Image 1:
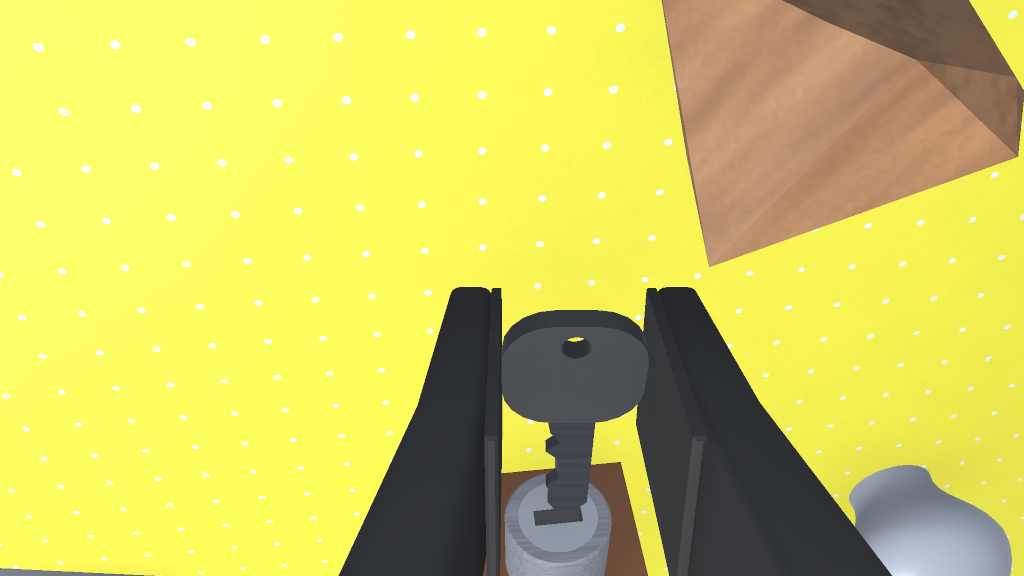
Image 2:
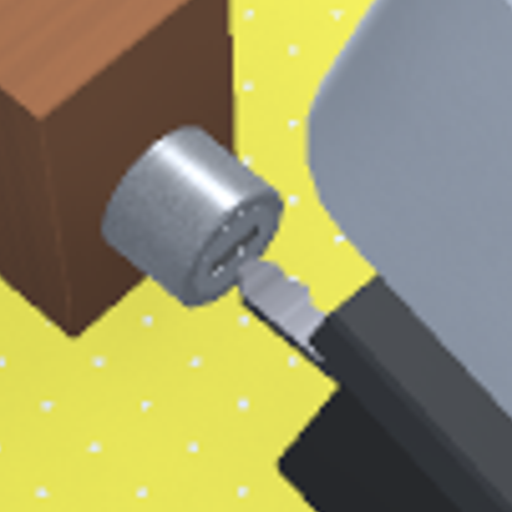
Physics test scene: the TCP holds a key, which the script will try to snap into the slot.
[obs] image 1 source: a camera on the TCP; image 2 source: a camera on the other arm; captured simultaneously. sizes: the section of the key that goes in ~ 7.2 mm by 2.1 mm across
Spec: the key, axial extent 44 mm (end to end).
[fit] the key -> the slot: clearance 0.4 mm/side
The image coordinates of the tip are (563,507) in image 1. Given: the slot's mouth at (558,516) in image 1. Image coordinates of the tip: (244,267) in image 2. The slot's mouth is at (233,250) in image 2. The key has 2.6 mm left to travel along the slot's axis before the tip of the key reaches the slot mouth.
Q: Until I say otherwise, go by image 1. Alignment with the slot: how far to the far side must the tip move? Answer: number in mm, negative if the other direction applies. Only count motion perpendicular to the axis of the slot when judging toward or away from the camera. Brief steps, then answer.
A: Image 1: tip at (563,507), slot at (558,516)
Image 2: tip at (244,267), slot at (233,250)
Let g be the gap along the axis, d the offset away from image 1's camera, and s the offset to the right in image 1
s ≈ 0.8 mm
In image 1 it looks 1.5 mm out along the axis: 0.53 g + 0.85 d = 1.5
In image 2 it looks 2.3 mm out along the axis: 0.93 g + 0.31 d - 0.21 s = 2.3
Solving: g = 2.6 mm, d = 0.1 mm
So: -0.1
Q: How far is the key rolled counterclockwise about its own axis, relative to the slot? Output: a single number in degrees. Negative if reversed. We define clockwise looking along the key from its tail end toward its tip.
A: -6
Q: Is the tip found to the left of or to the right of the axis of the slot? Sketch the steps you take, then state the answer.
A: Tip at (563,507), slot at (558,516)
Gap along the axis ≈ 2.6 mm
Pushed straight in, it lands at (562,515)
Its miss has a component of 4.8 px right
Scale that way ≈ 6.02 px/mm
Offset = 4.8 / 6.02 = 0.8 mm
So: right
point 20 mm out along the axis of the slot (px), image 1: (562,443)
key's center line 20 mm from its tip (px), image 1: (568,432)
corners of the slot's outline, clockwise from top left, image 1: (533,510), (580,506), (583,521), (535,526)
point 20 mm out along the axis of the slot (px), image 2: (356,349)
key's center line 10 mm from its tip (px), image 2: (305,317)
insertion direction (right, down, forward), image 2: [-0.74, -0.58, 0.36]
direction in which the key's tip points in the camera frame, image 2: [-0.73, -0.58, 0.35]
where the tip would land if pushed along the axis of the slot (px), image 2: (229,254)
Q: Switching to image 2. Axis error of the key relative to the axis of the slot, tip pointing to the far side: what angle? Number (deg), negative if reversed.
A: 0
